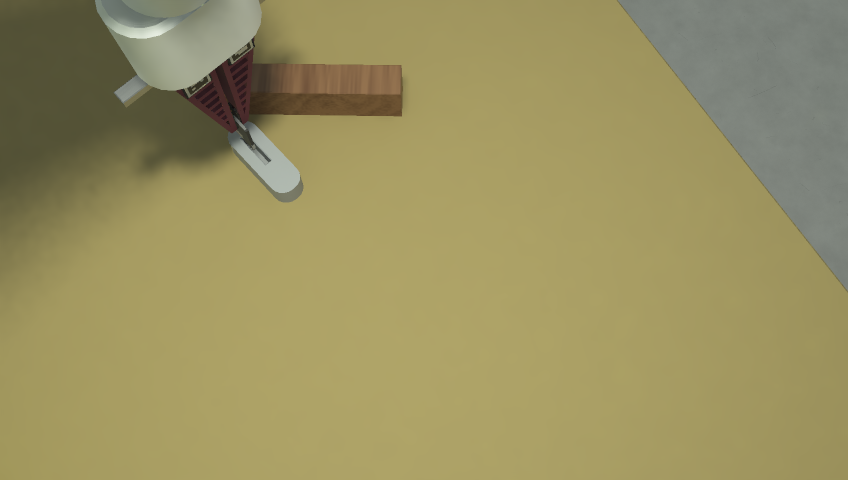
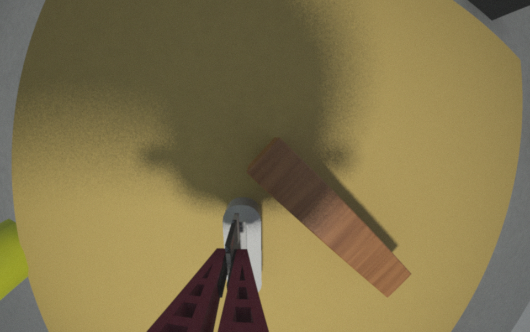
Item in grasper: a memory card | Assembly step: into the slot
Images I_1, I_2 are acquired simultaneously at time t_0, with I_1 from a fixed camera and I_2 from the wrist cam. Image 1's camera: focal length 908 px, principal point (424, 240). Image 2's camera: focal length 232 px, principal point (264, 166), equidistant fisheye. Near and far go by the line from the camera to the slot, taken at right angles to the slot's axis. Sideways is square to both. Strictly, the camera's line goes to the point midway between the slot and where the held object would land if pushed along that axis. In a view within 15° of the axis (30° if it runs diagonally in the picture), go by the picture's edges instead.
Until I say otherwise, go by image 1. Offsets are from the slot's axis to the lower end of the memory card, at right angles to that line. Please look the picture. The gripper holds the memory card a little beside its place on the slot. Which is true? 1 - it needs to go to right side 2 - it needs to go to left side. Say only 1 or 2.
1

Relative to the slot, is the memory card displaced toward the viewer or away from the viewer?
Away from the viewer

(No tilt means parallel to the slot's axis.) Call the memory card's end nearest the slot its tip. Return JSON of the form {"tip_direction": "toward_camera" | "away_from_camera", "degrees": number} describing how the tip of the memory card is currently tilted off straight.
{"tip_direction": "away_from_camera", "degrees": 5}
